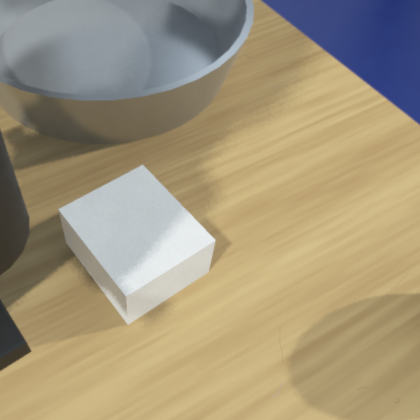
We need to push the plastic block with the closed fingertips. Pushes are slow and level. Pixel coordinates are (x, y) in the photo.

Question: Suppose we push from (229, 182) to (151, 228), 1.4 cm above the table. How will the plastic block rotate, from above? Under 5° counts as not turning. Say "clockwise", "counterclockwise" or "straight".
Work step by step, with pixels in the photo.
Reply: In the photo, it goes mostly left.
The center of mass is at (135, 241).
The push's line passes through the center of mass.
Pushing left, through the center of mass, slides it with almost no turn.
Answer: straight
